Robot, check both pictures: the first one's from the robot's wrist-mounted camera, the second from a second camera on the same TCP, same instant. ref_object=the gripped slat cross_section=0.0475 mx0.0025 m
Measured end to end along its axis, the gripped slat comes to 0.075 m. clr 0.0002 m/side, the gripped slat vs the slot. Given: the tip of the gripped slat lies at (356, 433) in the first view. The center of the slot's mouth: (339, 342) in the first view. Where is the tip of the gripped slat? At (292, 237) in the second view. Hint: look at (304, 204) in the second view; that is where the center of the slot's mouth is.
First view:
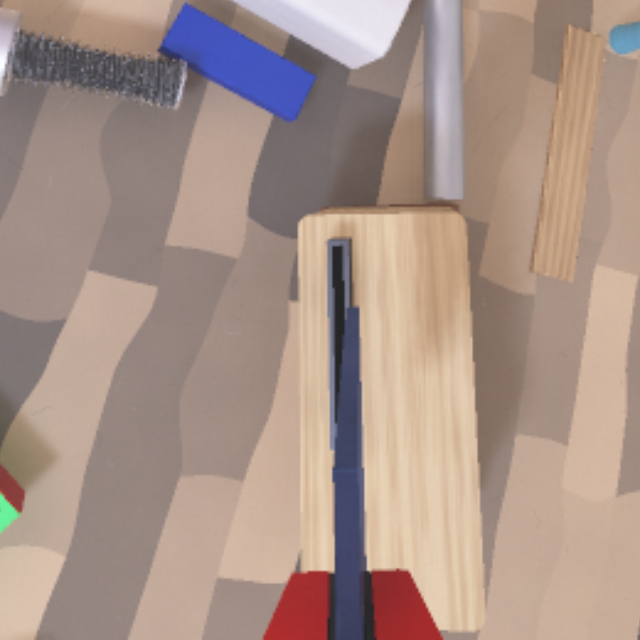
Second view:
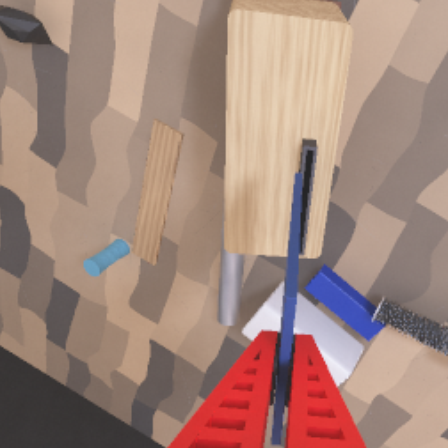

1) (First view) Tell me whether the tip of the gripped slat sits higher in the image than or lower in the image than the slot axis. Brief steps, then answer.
Tip at (356, 433), slot at (339, 342)
Gap along the axis ≈ 42.8 mm
Pushed straight in, it lands at (370, 376)
Its miss has a component of 32.6 px toward the bottom of the picture
Scale that way ≈ 4.19 px/mm
Offset = 32.6 / 4.19 = 7.8 mm
Answer: lower

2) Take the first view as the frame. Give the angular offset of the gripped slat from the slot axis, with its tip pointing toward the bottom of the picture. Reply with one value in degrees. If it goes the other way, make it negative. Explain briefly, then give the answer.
Tip at (356, 433)
50 mm back along its center line: (354, 583)
If it were straight, that would be at (323, 564)
The difference has a component of 18.2 px toward the bottom of the picture
At about 8.64 px/mm, that's 18.2 / 8.64 = 2.1 mm
Its rear end leans asin(2.1 / 50) = 2° that way, so its tip points toward the top of the picture
Answer: -2

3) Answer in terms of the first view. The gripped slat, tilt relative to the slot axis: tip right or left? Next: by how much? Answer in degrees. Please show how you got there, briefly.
Tip at (356, 433)
50 mm back along its center line: (354, 583)
If it were straight, that would be at (323, 564)
The difference has a component of 30.5 px right
At about 7.78 px/mm, that's 30.5 / 7.78 = 3.9 mm
Its rear end leans asin(3.9 / 50) = 4° that way, so its tip points left
Answer: 4 degrees left

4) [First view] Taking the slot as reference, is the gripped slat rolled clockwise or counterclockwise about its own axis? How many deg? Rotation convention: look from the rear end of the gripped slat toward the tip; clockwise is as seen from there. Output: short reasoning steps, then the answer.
Across its tip, its midline runs from (349, 433) to (362, 433)
Matched to the slot, that would run from (349, 433) to (362, 433)
So it's rolled about 0°
Answer: 0 degrees
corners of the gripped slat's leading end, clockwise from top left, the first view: (346, 306), (359, 306), (366, 565), (353, 566)
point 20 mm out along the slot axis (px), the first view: (330, 361)
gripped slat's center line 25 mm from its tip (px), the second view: (289, 273)
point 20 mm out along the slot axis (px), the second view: (307, 227)
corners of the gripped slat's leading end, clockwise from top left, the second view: (294, 172), (302, 173), (289, 293), (283, 293)
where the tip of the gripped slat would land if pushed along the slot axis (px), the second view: (287, 186)
